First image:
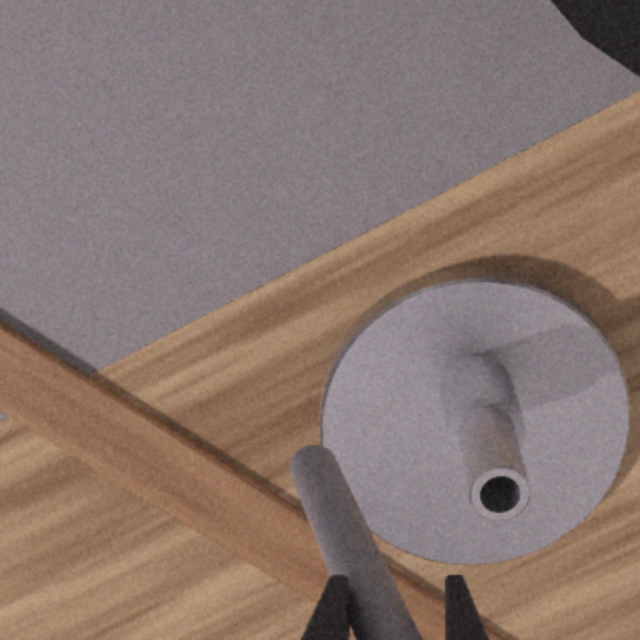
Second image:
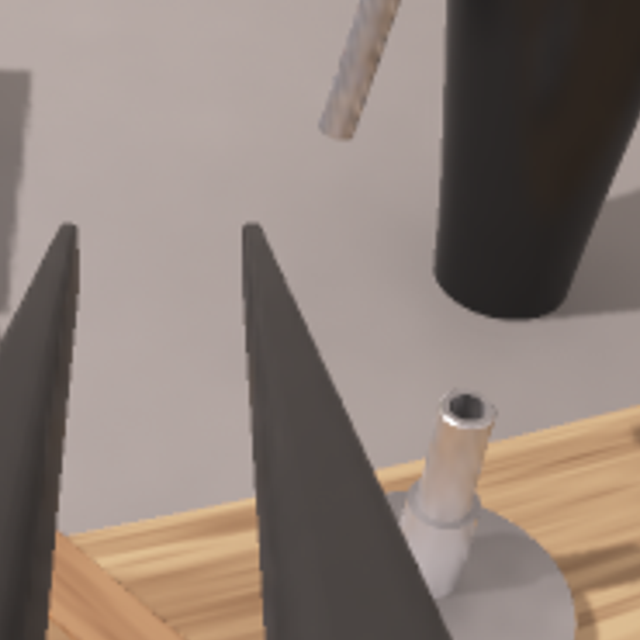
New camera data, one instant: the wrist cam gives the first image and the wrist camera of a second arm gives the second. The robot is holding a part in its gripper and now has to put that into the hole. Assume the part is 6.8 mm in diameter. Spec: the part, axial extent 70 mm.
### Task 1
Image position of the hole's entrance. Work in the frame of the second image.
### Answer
(467, 407)
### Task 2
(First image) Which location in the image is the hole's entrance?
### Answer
(500, 494)
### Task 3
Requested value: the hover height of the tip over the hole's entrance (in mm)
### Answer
40.2
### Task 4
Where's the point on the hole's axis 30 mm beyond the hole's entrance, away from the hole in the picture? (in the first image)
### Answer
(520, 580)
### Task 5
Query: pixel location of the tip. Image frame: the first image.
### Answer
(313, 466)
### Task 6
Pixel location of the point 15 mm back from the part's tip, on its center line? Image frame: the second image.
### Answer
(360, 59)
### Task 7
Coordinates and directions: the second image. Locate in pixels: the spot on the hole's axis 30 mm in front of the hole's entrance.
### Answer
(498, 281)
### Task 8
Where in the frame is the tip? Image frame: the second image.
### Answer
(336, 130)
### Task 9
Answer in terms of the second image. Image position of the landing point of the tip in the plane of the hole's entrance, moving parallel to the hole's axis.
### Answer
(312, 301)
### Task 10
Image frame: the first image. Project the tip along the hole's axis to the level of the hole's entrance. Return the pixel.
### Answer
(314, 361)
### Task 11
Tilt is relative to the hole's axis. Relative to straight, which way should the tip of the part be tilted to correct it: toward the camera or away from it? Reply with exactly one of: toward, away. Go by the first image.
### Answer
toward
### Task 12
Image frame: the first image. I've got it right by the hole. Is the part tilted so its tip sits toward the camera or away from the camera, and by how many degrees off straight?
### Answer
Tip away from the camera, 2°
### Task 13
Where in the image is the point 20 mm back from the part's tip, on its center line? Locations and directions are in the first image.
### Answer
(338, 524)
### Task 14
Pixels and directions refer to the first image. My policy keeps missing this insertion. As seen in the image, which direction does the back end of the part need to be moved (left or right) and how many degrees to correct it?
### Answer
Left, 10 degrees
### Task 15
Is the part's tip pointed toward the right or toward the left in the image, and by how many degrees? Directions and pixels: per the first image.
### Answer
Toward the left, 10°
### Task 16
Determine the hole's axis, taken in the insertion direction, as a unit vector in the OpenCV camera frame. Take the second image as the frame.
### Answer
[-0.07, 0.83, 0.55]
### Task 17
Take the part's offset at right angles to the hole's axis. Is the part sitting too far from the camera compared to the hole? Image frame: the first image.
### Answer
No
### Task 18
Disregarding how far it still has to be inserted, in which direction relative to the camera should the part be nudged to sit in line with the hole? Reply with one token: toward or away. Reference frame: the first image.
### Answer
away
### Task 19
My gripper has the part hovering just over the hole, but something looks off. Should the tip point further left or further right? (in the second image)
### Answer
Further right.
